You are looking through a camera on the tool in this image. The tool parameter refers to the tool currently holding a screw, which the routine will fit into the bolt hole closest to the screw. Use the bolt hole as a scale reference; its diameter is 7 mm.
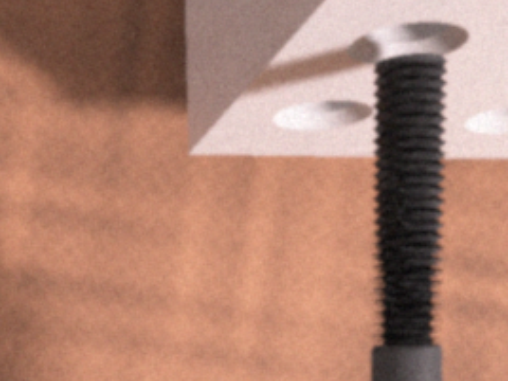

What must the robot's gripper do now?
Tilt the screw's back end 5° to the near side, pivoting on its leading end. Then slide it straight in.
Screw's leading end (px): (410, 61)
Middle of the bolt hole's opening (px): (407, 44)
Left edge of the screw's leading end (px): (373, 64)
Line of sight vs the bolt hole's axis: 71°
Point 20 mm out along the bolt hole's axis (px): (412, 285)
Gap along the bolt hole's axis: 1.4 mm
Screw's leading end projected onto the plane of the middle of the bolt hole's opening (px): (409, 44)
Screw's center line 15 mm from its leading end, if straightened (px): (414, 242)
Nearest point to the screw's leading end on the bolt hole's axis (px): (407, 61)
